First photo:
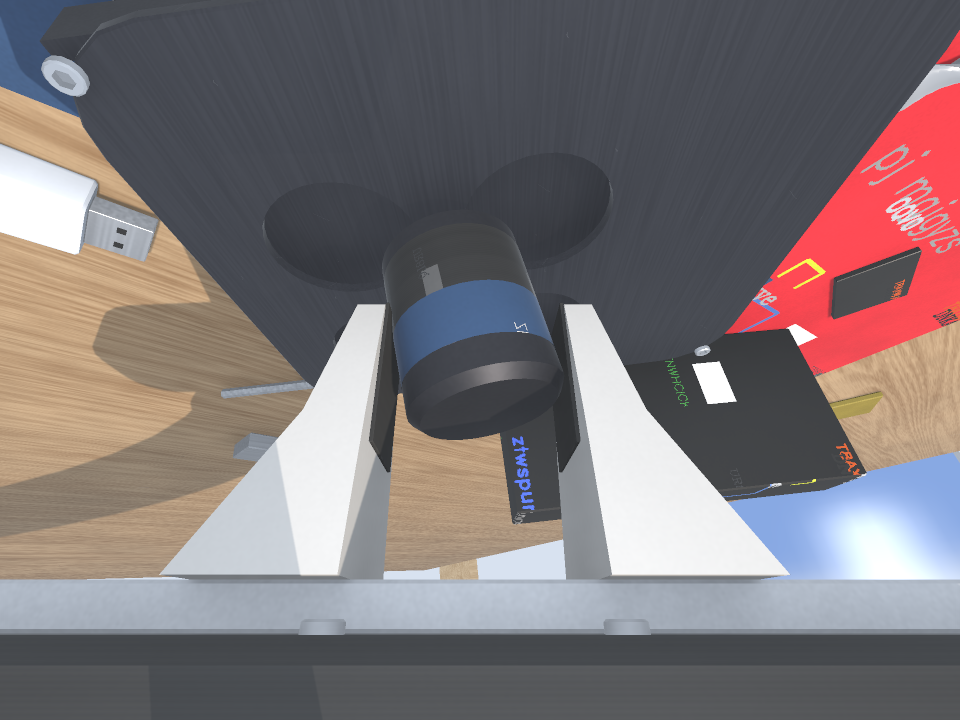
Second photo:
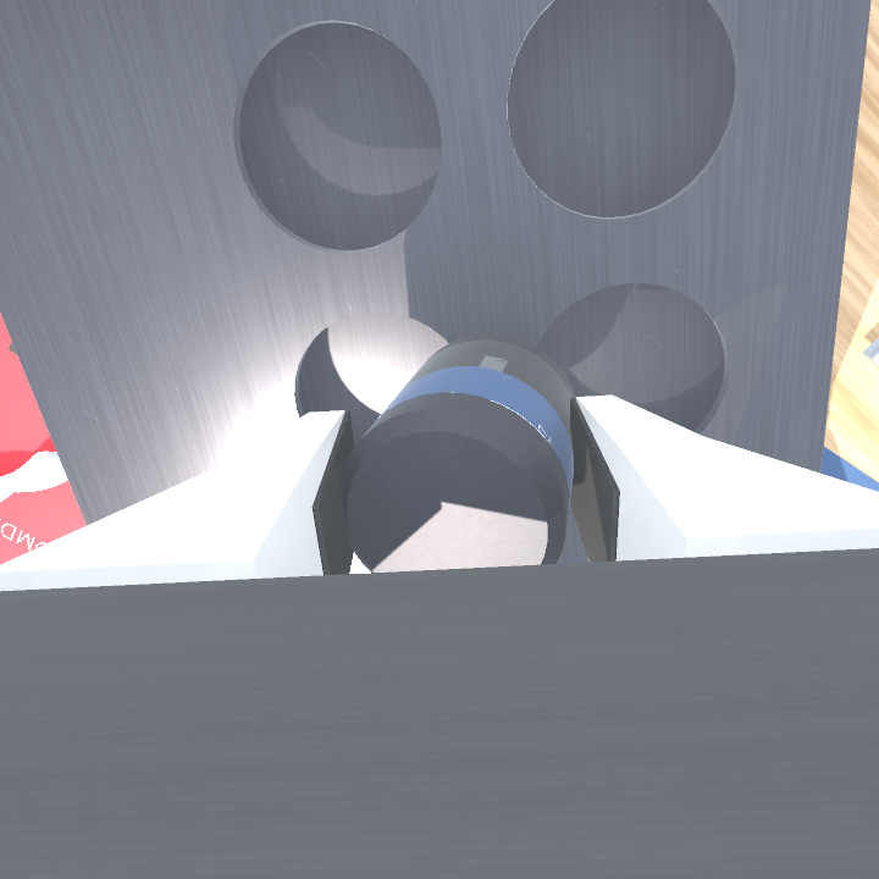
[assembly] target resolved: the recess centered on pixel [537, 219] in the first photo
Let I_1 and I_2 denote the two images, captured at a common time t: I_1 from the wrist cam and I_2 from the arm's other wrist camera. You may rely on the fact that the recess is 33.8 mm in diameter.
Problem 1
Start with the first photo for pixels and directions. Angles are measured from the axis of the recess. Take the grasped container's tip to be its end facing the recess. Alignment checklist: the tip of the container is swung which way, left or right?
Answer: left
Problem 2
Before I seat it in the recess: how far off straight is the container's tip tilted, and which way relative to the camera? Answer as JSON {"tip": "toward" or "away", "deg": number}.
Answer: {"tip": "toward", "deg": 2}
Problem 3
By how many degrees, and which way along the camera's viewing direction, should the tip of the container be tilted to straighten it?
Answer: 2° away from the camera
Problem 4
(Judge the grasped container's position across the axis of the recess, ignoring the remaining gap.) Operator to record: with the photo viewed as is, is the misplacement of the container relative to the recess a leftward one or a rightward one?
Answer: Leftward
